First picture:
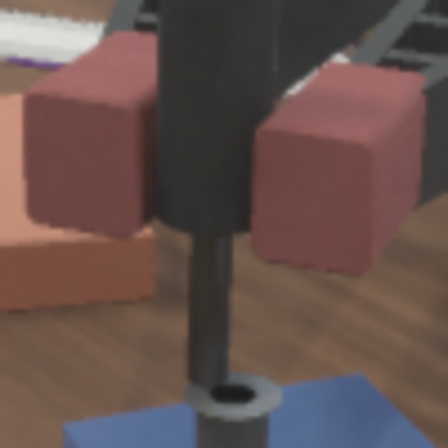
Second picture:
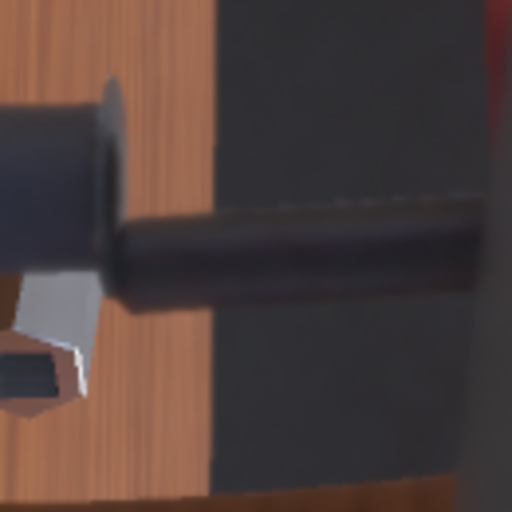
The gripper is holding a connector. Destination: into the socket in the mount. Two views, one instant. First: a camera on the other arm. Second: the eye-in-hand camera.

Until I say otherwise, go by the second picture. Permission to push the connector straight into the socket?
Not yet. Swing the connector's tail end 2° down in the image, pivoting on its tip. Shift the connector 3.4 mm up in the image. Then push it straight in.
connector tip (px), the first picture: (207, 381)
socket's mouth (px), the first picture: (233, 395)
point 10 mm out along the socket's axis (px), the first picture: (236, 300)
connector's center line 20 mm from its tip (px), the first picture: (213, 192)
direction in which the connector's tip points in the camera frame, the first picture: [-0.11, 0.90, 0.42]
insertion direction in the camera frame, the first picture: [-0.10, 0.92, 0.37]
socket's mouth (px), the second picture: (111, 186)
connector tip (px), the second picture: (116, 267)
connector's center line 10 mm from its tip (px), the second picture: (350, 250)
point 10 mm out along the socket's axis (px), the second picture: (344, 180)
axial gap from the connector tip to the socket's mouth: 0.2 mm
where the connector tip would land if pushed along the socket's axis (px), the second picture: (110, 267)
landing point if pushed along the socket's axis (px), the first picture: (207, 383)
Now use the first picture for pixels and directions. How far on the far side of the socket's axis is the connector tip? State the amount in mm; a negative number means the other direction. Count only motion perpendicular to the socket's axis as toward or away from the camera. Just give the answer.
2.3
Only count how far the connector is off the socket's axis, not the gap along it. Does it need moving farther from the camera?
No.
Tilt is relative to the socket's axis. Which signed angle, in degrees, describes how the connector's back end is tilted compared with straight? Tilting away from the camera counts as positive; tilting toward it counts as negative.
-3°
